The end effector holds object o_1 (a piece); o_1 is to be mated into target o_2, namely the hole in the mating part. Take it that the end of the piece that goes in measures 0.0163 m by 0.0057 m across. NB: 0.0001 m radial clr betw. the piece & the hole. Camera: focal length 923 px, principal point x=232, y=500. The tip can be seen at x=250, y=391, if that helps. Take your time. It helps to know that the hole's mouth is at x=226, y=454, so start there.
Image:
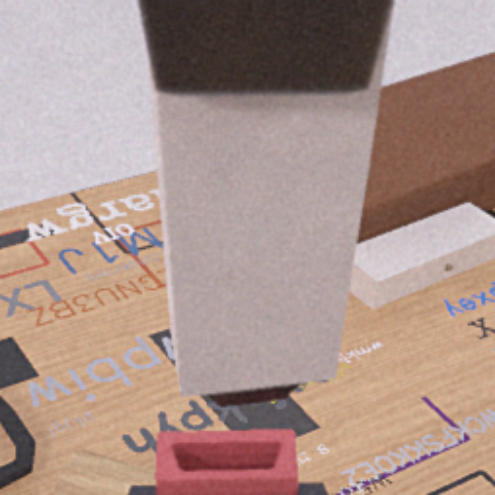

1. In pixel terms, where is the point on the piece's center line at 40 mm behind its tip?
x=258, y=151

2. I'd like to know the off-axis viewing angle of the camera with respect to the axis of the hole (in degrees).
45.0°

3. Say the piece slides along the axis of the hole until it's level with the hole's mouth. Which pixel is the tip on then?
x=250, y=449

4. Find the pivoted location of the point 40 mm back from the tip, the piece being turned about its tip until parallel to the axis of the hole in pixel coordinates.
x=253, y=107

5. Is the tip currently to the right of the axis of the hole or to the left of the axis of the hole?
right

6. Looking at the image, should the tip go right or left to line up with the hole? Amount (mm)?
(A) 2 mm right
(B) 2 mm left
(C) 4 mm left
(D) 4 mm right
C

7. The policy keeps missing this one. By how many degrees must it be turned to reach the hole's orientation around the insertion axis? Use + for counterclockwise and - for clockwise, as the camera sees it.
-7.5°

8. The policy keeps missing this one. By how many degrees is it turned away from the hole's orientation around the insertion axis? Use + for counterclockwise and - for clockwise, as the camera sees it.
7.5°

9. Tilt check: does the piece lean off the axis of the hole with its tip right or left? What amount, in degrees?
left, 0.5°

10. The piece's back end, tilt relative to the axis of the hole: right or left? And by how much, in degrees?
right, 0.5°

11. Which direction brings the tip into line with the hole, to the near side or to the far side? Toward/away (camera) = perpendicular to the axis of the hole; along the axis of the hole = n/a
near side

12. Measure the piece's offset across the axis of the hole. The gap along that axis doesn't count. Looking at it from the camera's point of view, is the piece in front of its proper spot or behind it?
behind

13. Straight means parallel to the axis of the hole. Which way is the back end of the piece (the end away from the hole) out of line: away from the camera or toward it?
Toward it
